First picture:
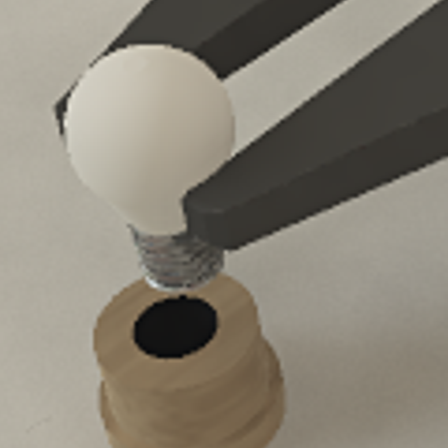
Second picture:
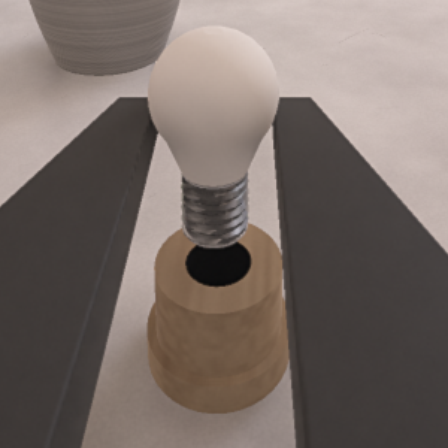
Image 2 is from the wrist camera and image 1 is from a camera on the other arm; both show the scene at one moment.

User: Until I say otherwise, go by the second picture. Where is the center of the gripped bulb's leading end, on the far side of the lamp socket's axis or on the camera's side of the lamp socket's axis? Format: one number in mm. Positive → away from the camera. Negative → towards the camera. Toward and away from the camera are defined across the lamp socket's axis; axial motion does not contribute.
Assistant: -4.0

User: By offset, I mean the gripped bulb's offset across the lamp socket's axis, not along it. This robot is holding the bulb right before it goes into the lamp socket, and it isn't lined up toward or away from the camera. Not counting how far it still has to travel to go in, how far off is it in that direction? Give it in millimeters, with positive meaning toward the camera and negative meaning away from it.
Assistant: +4.0 mm
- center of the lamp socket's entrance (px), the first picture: (175, 326)
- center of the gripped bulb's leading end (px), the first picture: (183, 265)
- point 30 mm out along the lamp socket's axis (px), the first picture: (143, 196)
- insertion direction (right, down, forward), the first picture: [0.05, 0.75, 0.66]
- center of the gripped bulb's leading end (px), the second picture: (215, 226)
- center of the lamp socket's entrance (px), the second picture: (218, 261)
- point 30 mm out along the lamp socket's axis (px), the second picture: (217, 135)
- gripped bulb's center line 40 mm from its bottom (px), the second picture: (213, 44)
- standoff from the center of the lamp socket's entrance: 11.8 mm
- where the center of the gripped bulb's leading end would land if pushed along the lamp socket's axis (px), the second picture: (215, 275)
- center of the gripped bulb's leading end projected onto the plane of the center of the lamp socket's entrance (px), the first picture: (195, 314)

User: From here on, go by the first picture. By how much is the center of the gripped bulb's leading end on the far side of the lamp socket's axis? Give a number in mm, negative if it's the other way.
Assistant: 1.8

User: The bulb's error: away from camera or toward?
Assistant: Away from the camera.

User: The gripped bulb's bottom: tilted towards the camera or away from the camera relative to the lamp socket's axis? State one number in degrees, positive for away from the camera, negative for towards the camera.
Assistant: 0
